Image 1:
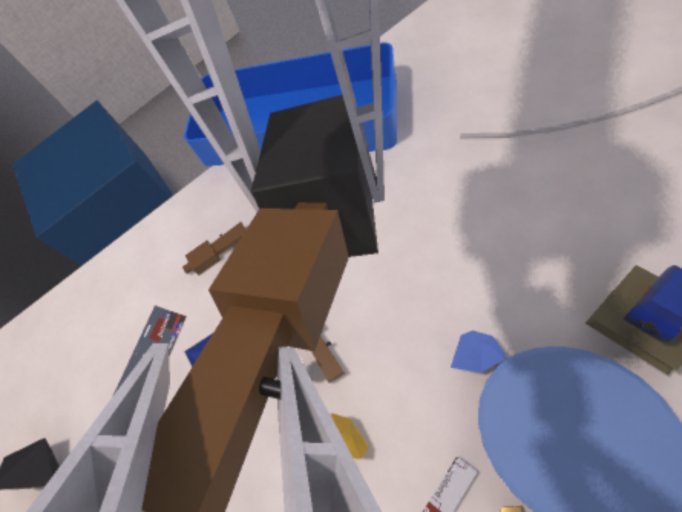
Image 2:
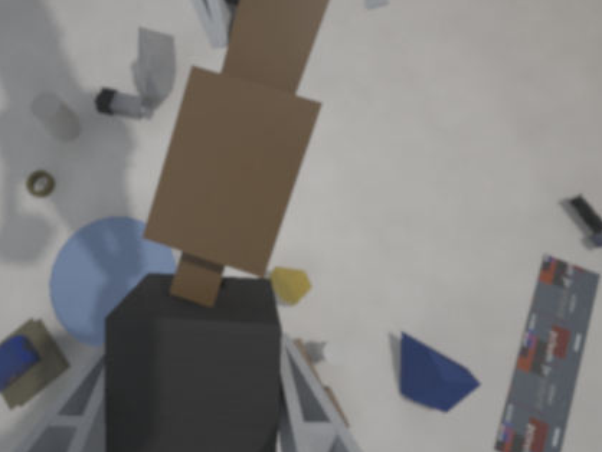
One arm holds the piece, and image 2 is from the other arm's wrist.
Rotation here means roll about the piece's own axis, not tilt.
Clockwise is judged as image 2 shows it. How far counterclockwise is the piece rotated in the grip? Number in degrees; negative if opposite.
20
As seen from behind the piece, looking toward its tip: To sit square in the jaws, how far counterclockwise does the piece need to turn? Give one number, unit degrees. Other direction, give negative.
-20
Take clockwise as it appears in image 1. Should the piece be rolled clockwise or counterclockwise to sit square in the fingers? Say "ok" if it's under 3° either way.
Clockwise
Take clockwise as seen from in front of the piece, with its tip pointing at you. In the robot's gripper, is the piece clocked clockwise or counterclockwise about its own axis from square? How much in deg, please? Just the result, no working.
Clockwise, 20°
